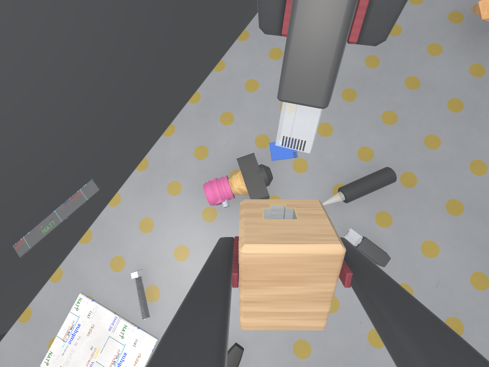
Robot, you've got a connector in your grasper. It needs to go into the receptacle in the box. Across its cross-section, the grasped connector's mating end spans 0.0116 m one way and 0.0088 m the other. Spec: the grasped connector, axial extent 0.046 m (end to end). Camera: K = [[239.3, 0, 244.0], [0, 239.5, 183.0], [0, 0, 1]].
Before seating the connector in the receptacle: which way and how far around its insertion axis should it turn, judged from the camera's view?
counterclockwise 21.8°
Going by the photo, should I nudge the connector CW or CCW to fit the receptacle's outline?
Nudge it 21.8° CCW.
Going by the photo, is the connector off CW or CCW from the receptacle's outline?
It's off 21.8° CW.
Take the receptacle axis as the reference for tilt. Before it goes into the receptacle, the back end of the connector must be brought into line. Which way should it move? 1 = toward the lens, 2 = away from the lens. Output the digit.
2
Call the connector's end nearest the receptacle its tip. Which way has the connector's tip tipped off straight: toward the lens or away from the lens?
Away from the lens, by 2.4°.
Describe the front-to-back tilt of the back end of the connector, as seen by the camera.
Leaning toward the camera
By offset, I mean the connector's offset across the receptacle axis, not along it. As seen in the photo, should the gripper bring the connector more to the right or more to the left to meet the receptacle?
It should bring it more to the left.
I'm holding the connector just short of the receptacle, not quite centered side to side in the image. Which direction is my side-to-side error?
Rightward.
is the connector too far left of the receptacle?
no
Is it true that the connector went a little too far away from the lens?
Yes
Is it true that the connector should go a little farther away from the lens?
No
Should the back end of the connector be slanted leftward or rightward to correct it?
It should be slanted leftward.
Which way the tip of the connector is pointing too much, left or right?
It points too much to the left.
